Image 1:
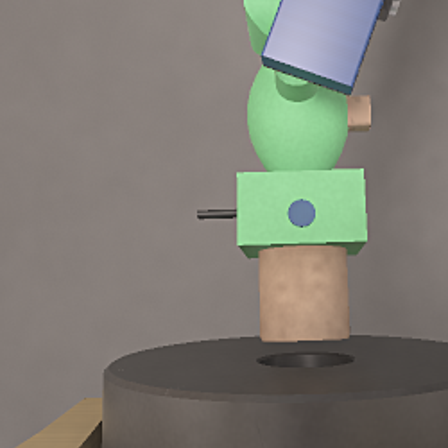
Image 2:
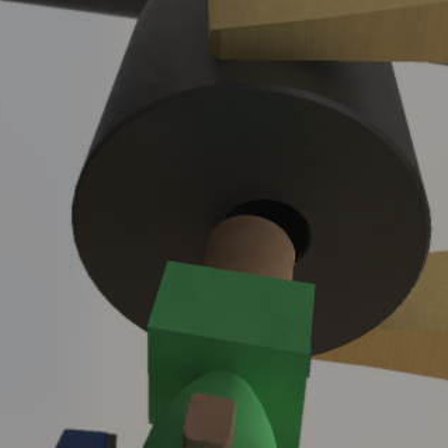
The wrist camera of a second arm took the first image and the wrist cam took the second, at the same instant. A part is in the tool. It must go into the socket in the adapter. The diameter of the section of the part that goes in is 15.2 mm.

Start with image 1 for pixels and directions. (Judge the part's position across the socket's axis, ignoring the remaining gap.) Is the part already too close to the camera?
No

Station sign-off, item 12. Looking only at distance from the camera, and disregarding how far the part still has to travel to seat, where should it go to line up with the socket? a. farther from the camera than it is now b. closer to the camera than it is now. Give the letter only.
b

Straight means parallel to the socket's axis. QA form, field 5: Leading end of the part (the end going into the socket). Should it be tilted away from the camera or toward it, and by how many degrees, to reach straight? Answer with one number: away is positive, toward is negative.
6°
